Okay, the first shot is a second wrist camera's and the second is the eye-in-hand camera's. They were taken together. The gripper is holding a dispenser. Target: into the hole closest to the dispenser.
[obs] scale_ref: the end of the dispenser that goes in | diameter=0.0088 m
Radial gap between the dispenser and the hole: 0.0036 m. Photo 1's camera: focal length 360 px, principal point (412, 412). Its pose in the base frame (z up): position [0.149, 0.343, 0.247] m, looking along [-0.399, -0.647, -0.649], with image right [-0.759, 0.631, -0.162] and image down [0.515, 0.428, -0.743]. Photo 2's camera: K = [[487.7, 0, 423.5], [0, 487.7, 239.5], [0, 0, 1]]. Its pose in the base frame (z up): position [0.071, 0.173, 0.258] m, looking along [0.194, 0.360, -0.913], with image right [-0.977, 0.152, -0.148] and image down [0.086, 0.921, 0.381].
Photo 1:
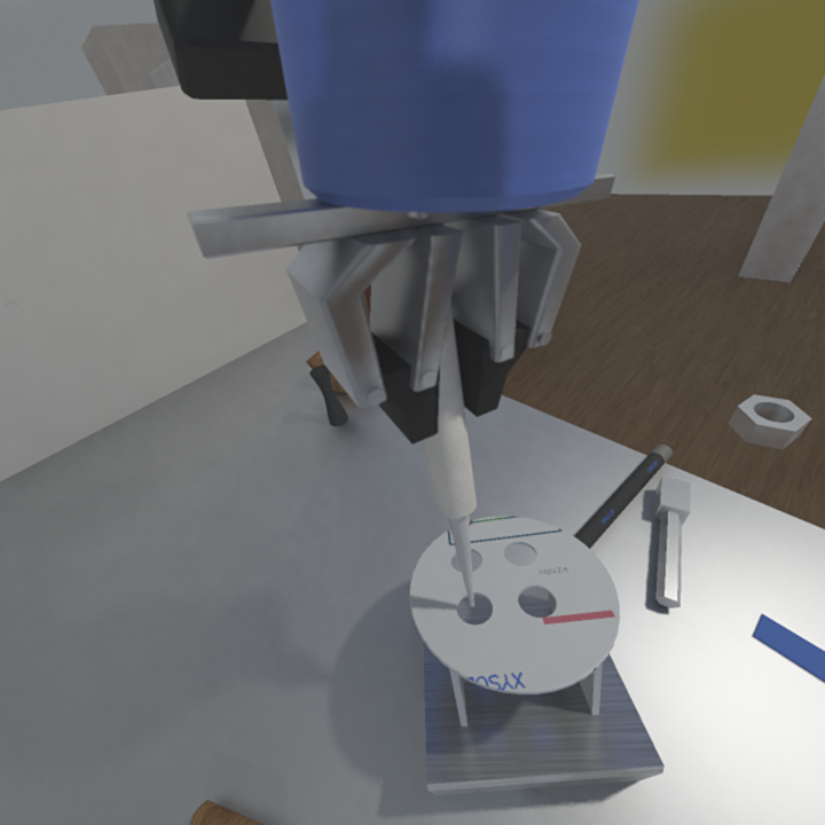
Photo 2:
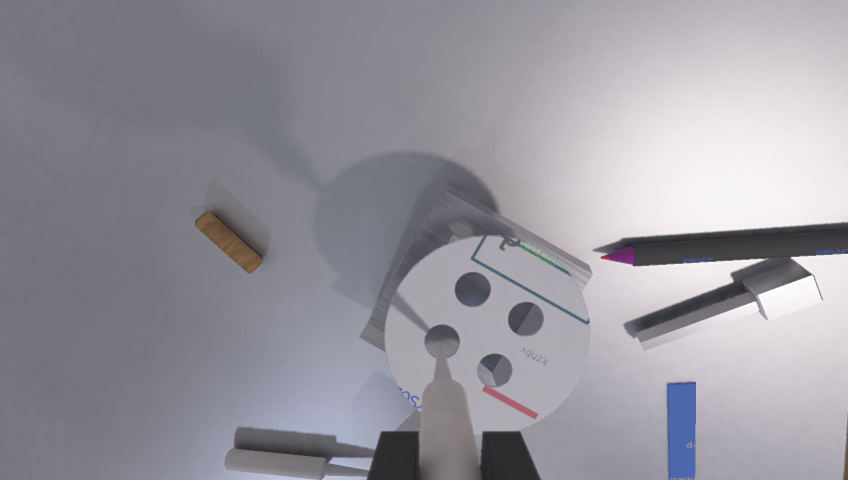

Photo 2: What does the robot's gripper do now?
It's lined up and straight, so push it straight in.
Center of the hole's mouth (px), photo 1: (474, 607)
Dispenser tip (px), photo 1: (472, 605)
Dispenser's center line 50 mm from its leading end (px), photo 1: (458, 514)
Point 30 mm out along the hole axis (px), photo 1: (467, 557)
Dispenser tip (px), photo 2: (440, 343)
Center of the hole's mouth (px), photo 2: (442, 341)
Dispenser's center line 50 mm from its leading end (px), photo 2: (443, 393)
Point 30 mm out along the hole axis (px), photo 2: (444, 367)
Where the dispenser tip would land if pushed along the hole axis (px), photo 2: (439, 341)
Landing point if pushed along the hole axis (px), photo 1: (472, 609)
